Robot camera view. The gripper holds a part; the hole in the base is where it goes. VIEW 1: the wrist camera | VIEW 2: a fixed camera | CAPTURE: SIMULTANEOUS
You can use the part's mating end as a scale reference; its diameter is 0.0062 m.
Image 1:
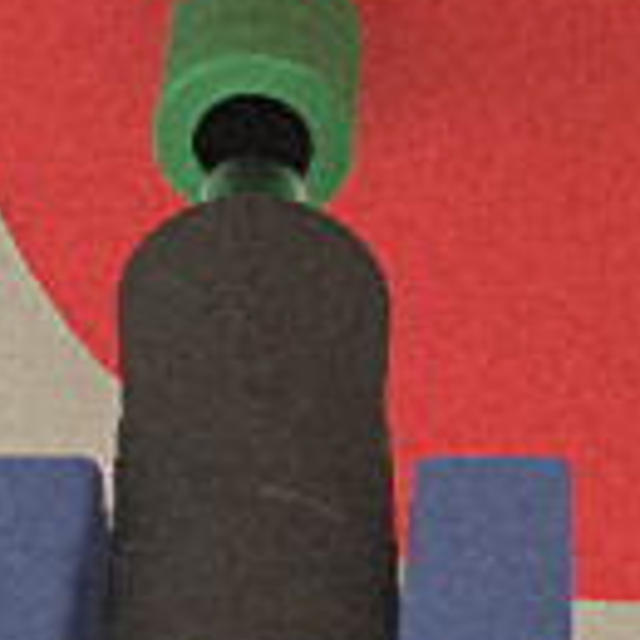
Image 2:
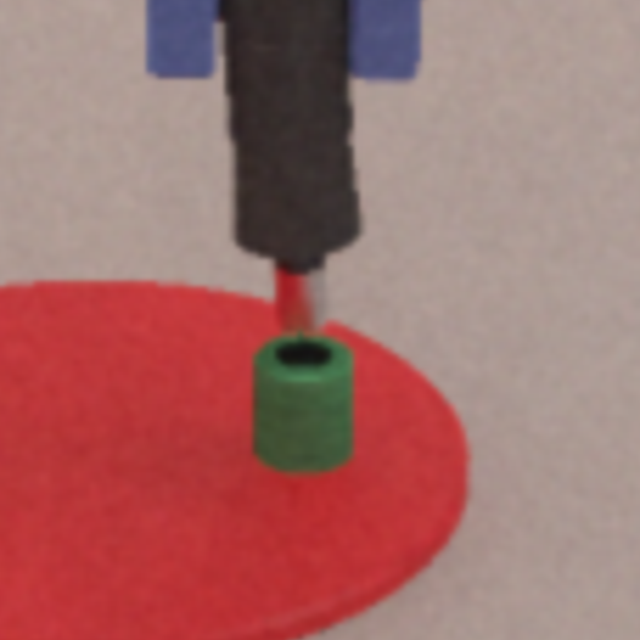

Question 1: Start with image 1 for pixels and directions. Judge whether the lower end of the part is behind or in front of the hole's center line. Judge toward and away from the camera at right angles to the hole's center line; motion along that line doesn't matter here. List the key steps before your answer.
Image 1: tip at (253, 200), hole at (253, 146)
Image 2: tip at (302, 320), hole at (304, 354)
Let g be the gap along the axis, d the offset away from image 1's camera, and s the offset to the right in image 1
s ≈ 0.3 mm
In image 1 it looks 3.1 mm out along the axis: 0.52 g + 0.86 d = 3.1
In image 2 it looks 3.9 mm out along the axis: 0.89 g + 0.46 d + 0.06 s = 3.9
Solving: g = 3.6 mm, d = 1.4 mm
So: Behind
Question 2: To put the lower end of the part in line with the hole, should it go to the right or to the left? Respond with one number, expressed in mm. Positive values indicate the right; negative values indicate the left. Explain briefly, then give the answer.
Tip at (253, 200), hole at (253, 146)
Gap along the axis ≈ 3.7 mm
Pushed straight in, it lands at (257, 166)
Its miss has a component of 6.0 px to the right
Scale that way ≈ 17.38 px/mm
Offset = 6.0 / 17.38 = 0.3 mm
So: -0.3
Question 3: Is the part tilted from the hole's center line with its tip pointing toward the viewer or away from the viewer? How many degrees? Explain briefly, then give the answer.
Tip at (253, 200)
30 mm back along its center line: (254, 514)
If it were straight, that would be at (220, 517)
The difference has a component of 6.5 px toward the viewer
At about 15.73 px/mm, that's 6.5 / 15.73 = 0.4 mm
Its back end leans asin(0.4 / 30) = 1° that way, so its tip points away from the viewer
So: 1° away
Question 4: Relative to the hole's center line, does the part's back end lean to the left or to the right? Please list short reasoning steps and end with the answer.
Tip at (253, 200)
30 mm back along its center line: (254, 514)
If it were straight, that would be at (220, 517)
The difference has a component of 34.0 px to the right
At about 20.04 px/mm, that's 34.0 / 20.04 = 1.7 mm
Its back end leans asin(1.7 / 30) = 3° that way, so its tip points to the left
So: Right
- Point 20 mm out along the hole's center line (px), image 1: (232, 341)
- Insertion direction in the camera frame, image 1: [-0.04, -0.64, 0.76]
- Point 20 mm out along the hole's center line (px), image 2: (304, 198)
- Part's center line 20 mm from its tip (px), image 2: (293, 164)
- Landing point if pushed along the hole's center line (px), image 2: (302, 349)
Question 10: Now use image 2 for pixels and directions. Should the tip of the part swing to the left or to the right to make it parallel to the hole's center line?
Left
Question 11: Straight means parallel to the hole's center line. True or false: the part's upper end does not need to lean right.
false
